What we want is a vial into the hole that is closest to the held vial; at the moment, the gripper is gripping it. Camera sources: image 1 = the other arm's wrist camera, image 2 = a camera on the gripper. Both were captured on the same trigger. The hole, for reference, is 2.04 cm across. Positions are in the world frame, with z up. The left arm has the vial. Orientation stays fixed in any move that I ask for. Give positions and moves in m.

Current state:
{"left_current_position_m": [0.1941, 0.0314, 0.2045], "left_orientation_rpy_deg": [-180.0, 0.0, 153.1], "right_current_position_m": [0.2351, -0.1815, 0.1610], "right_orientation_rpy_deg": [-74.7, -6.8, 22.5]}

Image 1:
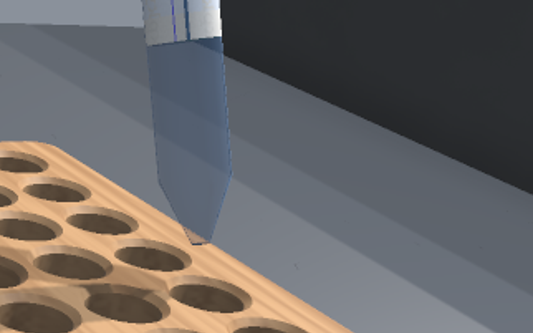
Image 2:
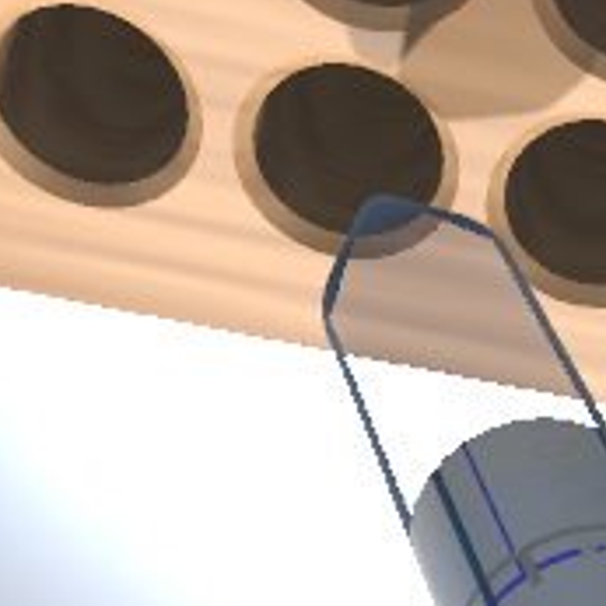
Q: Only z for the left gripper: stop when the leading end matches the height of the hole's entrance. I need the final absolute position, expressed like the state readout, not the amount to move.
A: [0.1941, 0.0314, 0.1921]
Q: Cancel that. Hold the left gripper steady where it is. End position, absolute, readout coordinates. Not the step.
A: [0.1941, 0.0314, 0.2045]
